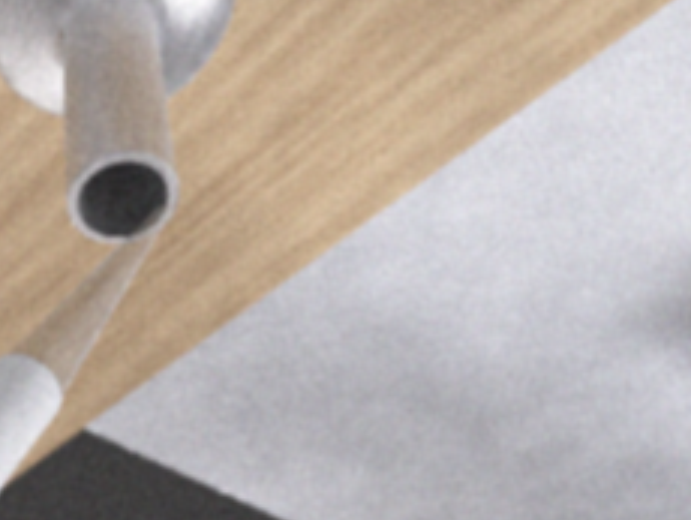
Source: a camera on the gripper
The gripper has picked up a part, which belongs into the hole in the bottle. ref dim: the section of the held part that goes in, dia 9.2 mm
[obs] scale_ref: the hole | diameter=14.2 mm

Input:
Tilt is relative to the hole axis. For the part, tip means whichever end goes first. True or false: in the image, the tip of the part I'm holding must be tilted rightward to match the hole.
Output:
False

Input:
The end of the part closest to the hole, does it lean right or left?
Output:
It leans right.

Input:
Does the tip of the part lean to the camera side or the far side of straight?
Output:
It leans to the far side, by 11°.

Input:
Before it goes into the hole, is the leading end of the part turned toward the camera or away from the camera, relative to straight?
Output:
away

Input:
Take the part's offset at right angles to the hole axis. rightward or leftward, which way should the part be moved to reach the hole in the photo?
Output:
leftward
